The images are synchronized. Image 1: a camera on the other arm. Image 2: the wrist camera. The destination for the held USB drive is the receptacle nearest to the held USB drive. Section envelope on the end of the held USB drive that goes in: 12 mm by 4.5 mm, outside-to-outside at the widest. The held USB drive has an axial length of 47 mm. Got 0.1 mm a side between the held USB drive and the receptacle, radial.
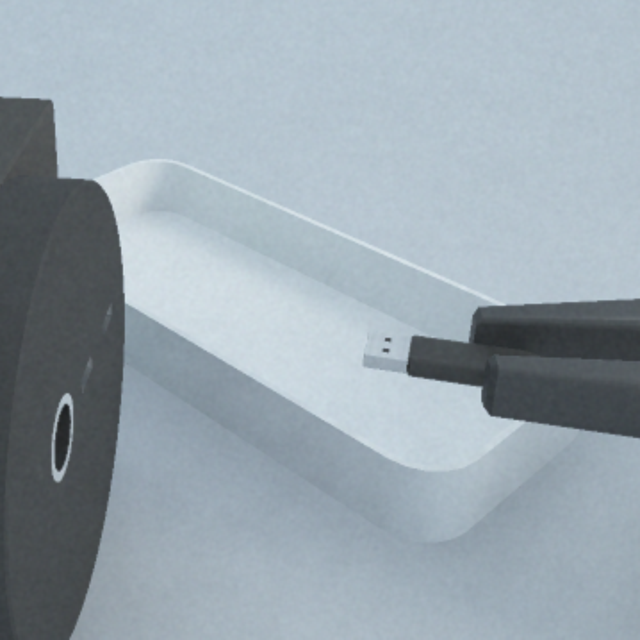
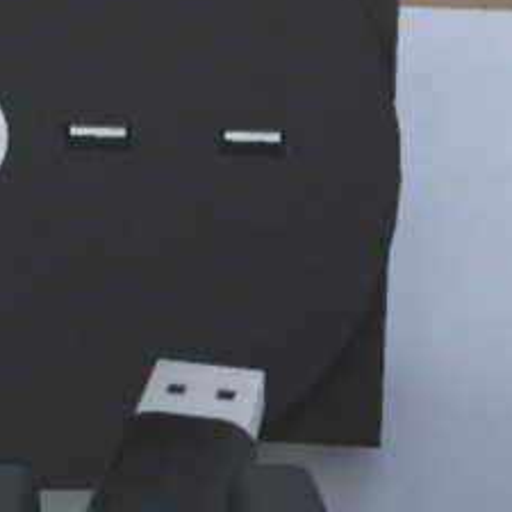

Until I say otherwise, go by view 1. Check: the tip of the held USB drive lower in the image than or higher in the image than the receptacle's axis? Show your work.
Leading end at (365, 348), receptacle at (107, 320)
Gap along the axis ≈ 75.2 mm
Pushed straight in, it lands at (105, 324)
Its miss has a component of 4.9 px toward the bottom of the picture
Scale that way ≈ 3.39 px/mm
Offset = 4.9 / 3.39 = 1.4 mm
So: Lower
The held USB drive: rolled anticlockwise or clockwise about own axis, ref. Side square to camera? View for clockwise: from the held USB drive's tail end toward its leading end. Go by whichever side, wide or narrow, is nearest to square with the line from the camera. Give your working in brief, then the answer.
Across its leading end, its midline runs from (365, 355) to (366, 342)
Square to the camera, that would run from (364, 356) to (366, 340)
So it's rolled about 35° anticlockwise
So: Anticlockwise
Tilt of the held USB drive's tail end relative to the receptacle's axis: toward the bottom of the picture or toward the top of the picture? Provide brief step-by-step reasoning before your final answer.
Leading end at (365, 348)
30 mm back along its center line: (477, 365)
If it were straight, that would be at (477, 358)
The difference has a component of 6.1 px toward the bottom of the picture
At about 3.67 px/mm, that's 6.1 / 3.67 = 1.7 mm
Its tail end leans asin(1.7 / 30) = 3° that way, so its leading end points toward the top of the picture
So: Down
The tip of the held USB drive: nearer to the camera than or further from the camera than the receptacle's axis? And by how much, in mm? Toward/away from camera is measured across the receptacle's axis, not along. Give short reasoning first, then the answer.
View 1: leading end at (365, 348), receptacle at (107, 320)
View 2: leading end at (210, 382), receptacle at (252, 143)
Let g be the gap along the axis, d the offset away from view 1's camera, and s the offset downward in view 1
s ≈ 1.4 mm
In view 1 it looks 73.3 mm out along the axis: 0.98 g + 0.19 d = 73.3
In view 2 it looks -2.6 mm across the axis (right is positive): 0.86 d - 0.52 s = -2.6
Solving: g = 75.2 mm, d = -2.2 mm
So: Nearer, 2.2 mm
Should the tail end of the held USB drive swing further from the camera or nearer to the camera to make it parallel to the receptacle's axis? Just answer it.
Further
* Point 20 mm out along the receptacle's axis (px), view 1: (173, 326)
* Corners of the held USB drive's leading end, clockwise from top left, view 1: (368, 330), (368, 343), (362, 367), (363, 354)
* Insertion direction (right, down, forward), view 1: [-0.97, -0.07, 0.21]
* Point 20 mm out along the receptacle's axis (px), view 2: (248, 188)
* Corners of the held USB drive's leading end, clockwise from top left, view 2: (157, 358), (264, 370), (264, 407), (157, 395)
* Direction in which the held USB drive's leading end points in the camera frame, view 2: [0.20, -0.19, 0.96]
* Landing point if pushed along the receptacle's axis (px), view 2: (237, 142)
